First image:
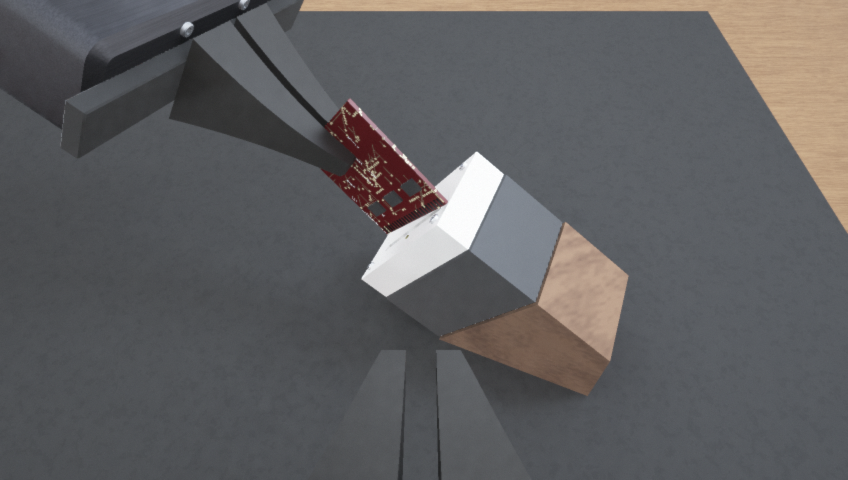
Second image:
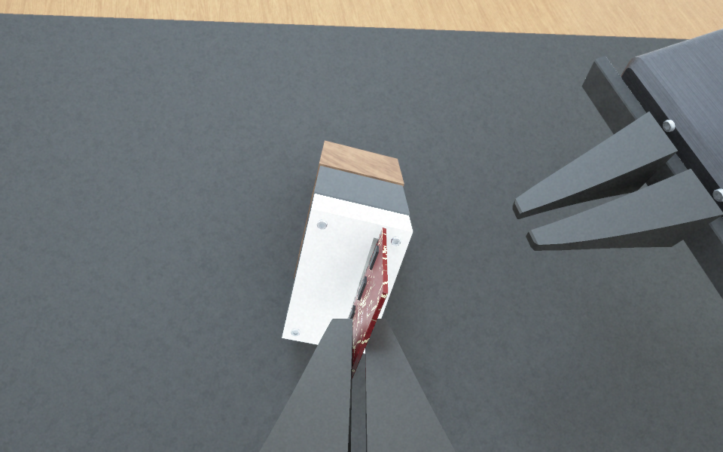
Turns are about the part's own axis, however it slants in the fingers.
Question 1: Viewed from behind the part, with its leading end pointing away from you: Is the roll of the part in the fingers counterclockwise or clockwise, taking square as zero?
Clockwise
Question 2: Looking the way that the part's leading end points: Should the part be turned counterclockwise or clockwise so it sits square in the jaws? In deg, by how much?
Counterclockwise, 19°
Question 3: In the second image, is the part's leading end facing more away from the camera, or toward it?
Away
